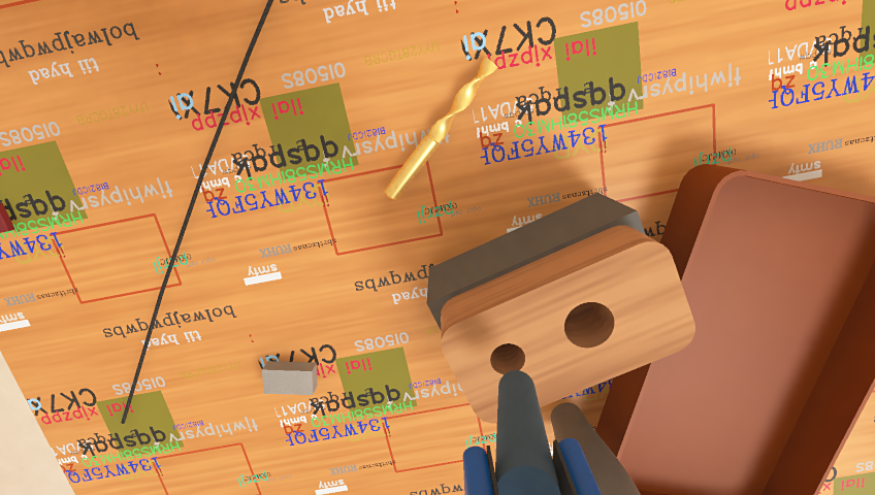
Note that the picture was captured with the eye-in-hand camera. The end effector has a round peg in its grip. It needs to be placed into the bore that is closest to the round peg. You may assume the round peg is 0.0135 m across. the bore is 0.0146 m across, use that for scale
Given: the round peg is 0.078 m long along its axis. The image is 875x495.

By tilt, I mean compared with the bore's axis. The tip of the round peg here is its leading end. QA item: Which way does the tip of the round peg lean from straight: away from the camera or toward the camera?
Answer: The tip leans 19° away from the camera.
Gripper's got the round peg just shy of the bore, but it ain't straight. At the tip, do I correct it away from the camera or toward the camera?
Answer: Toward
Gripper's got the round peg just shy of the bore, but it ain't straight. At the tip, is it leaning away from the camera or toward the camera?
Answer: Away
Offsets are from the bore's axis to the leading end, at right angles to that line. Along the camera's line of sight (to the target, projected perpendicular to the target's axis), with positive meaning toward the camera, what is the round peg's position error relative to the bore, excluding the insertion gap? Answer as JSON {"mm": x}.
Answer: {"mm": -1}
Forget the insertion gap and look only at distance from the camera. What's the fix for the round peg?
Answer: Move it toward the camera.
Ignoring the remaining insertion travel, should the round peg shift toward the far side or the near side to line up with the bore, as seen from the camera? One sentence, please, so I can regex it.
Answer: It should shift toward the near side.
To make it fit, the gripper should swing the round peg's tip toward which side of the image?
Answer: Left
